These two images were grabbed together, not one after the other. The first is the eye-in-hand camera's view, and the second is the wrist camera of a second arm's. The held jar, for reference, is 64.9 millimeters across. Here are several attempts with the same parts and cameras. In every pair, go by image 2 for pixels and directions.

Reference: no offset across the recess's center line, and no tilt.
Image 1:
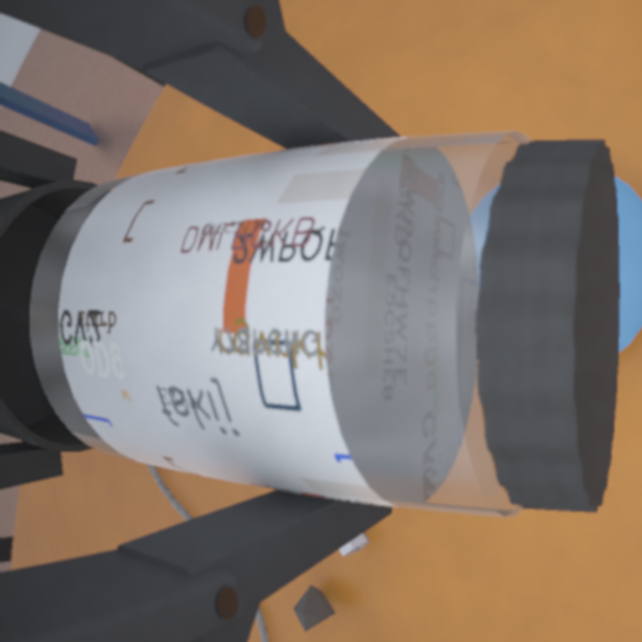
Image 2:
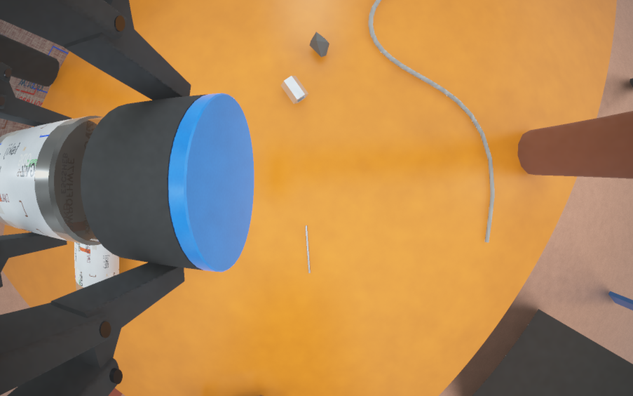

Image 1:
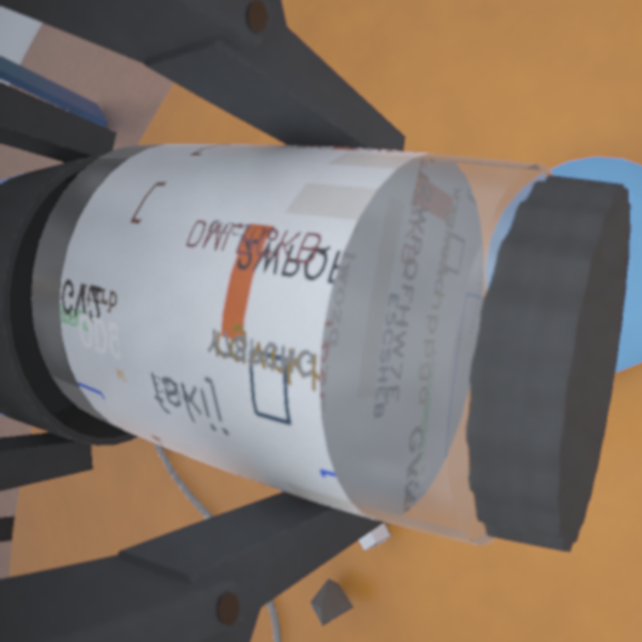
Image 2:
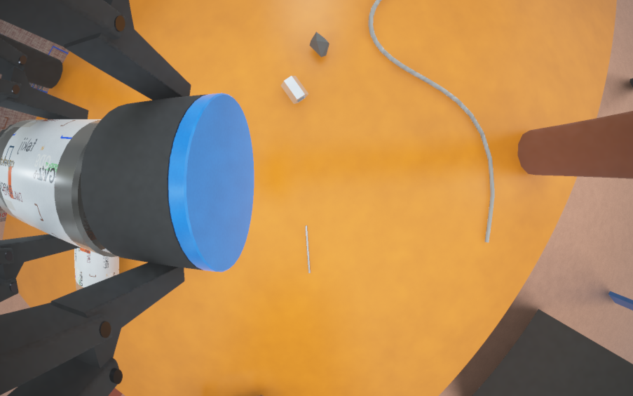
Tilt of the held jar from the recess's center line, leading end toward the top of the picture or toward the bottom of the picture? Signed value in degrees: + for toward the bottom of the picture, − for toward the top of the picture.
6
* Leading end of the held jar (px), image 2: (124,190)
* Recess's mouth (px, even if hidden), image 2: (135,181)
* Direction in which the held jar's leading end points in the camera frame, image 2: [0.99, 0.12, -0.02]
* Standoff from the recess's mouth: 7.4 mm

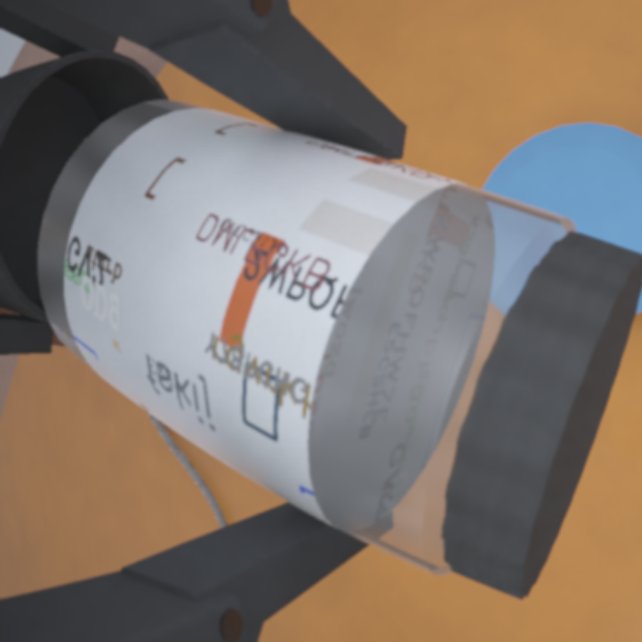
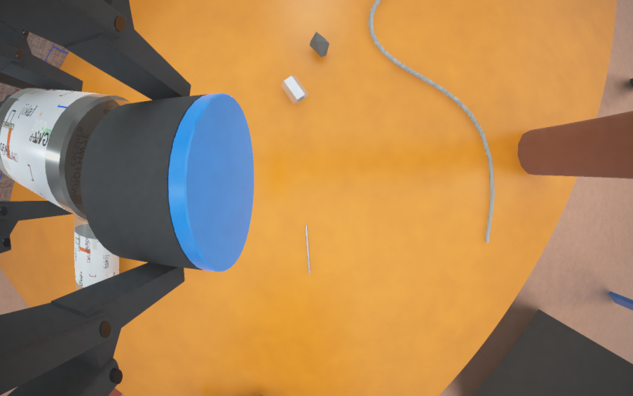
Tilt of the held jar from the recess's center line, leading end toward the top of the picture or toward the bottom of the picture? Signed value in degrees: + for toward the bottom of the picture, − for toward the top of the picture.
12
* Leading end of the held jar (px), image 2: (110,160)
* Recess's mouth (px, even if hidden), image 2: (135,181)
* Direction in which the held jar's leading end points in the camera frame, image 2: [0.98, 0.22, -0.03]
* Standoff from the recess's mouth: 22.3 mm

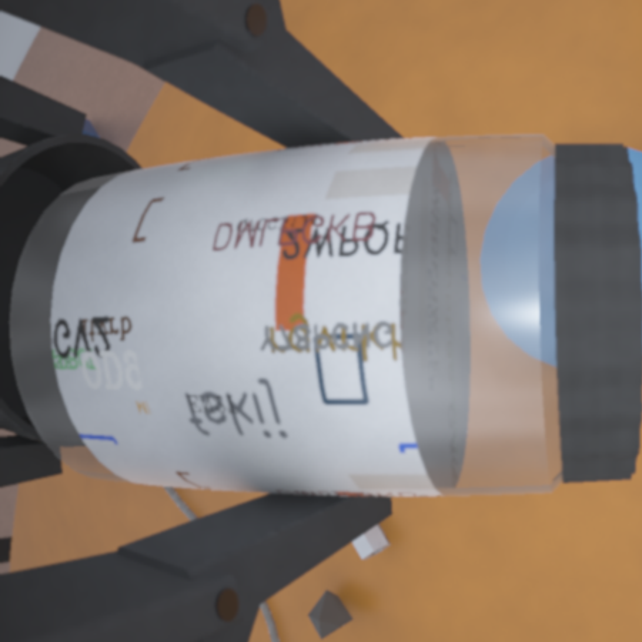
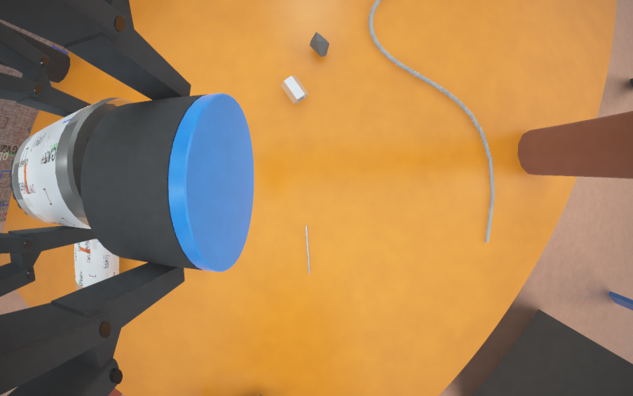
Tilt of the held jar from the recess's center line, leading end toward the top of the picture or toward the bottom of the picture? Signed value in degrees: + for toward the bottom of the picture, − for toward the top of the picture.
-4
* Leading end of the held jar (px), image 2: (125,163)
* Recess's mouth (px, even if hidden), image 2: (135,181)
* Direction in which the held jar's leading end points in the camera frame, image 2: [0.98, -0.04, -0.20]
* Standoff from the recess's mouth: 9.2 mm

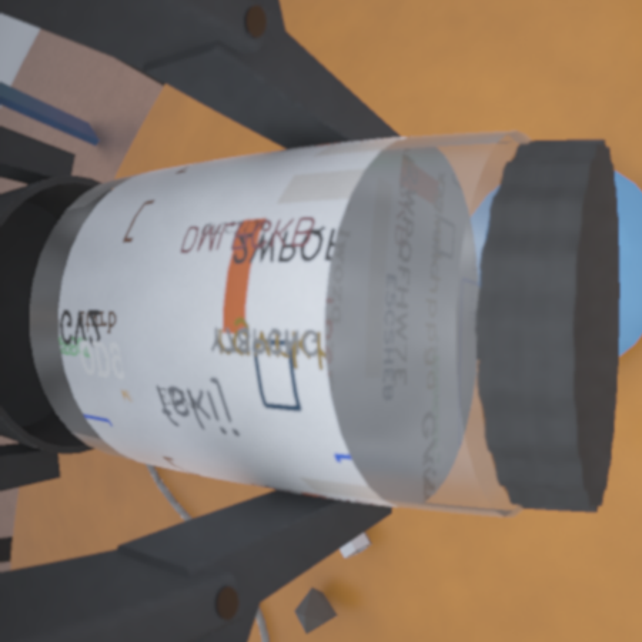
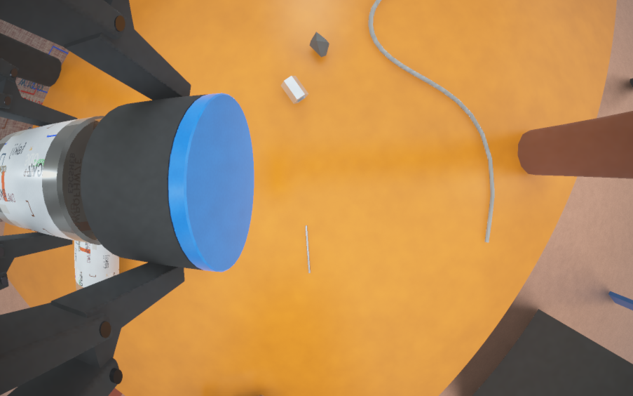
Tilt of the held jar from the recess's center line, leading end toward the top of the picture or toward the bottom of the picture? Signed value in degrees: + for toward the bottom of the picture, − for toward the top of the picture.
0
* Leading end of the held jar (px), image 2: (106,180)
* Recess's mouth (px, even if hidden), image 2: (135,181)
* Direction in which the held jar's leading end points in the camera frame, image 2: [1.00, 0.02, -0.01]
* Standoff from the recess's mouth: 23.2 mm

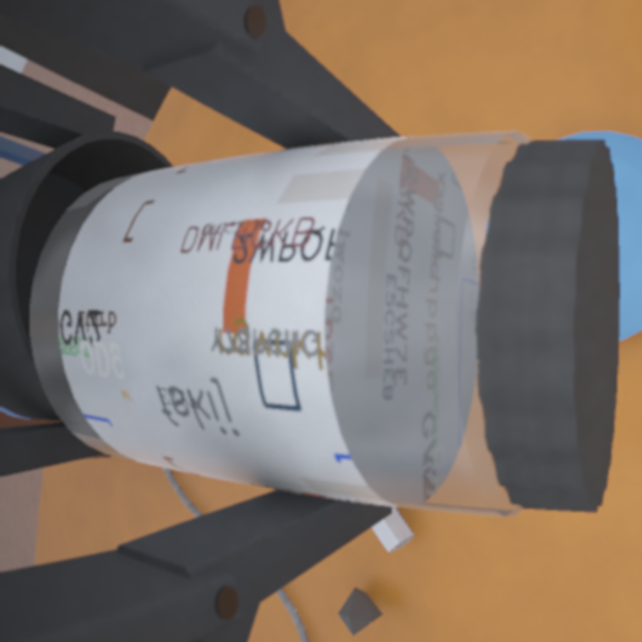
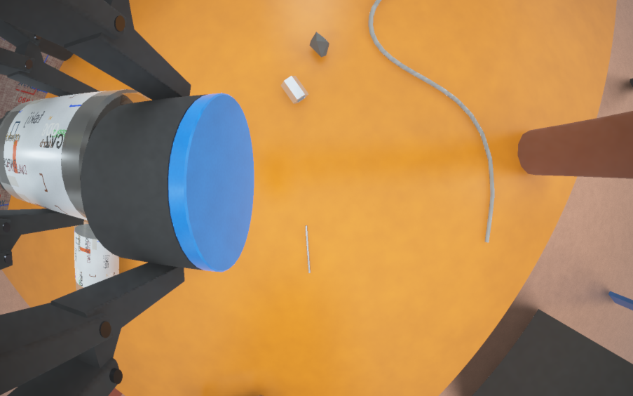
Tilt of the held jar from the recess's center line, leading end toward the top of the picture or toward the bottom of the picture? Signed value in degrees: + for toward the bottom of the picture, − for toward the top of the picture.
5
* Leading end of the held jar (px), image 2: (132,159)
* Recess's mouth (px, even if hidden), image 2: (135,181)
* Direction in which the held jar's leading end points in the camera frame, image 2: [1.00, 0.10, -0.02]
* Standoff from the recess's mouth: 3.7 mm
